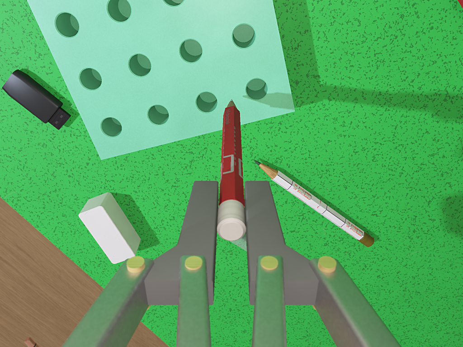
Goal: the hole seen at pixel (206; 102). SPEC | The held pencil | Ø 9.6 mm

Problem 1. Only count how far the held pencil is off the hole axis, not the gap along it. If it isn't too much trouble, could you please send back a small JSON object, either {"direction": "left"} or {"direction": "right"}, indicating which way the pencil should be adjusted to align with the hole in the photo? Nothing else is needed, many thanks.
{"direction": "left"}
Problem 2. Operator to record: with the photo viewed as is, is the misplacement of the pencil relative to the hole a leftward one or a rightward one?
Rightward
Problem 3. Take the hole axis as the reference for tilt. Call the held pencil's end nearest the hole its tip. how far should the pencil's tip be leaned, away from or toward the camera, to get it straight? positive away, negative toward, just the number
+4°
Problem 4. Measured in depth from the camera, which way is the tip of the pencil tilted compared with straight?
Toward the camera
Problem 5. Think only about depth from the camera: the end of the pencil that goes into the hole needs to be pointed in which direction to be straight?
Away from the camera
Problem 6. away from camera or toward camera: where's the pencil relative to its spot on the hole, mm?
toward camera, 7 mm
